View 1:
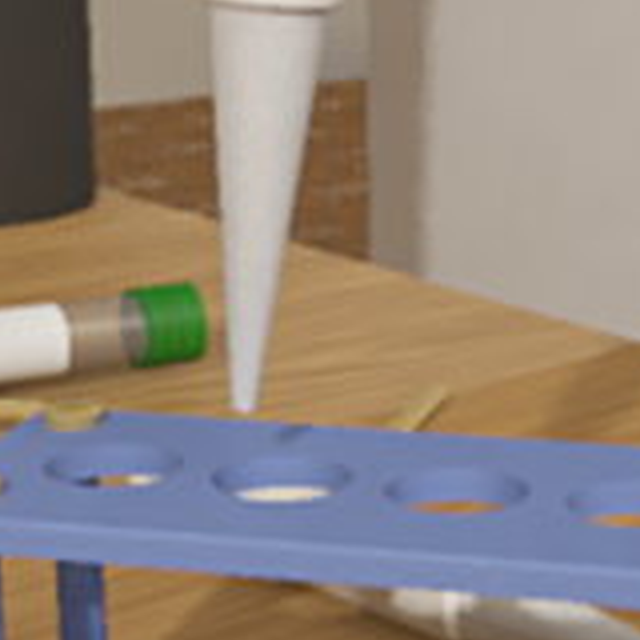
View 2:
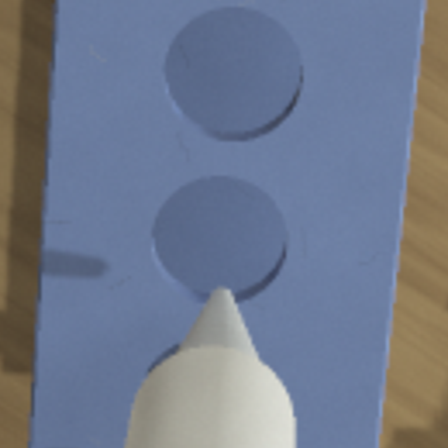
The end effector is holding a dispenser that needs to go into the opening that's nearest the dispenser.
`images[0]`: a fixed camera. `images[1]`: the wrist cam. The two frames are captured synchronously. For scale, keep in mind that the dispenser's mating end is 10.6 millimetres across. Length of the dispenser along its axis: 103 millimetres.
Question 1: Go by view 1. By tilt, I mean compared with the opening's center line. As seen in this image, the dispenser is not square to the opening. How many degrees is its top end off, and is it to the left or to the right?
5 degrees, to the right

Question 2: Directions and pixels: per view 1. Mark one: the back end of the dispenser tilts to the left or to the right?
right

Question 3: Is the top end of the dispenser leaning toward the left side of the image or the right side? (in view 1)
Right side

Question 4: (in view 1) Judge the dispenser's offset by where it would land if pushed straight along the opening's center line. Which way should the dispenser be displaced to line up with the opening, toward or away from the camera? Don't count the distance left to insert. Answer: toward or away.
toward

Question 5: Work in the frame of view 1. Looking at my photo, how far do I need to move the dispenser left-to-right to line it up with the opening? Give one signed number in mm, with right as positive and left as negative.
+3.5 mm

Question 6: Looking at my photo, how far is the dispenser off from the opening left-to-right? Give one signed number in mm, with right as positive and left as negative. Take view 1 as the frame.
-3.5 mm

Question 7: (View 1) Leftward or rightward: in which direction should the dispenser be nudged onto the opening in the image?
Rightward
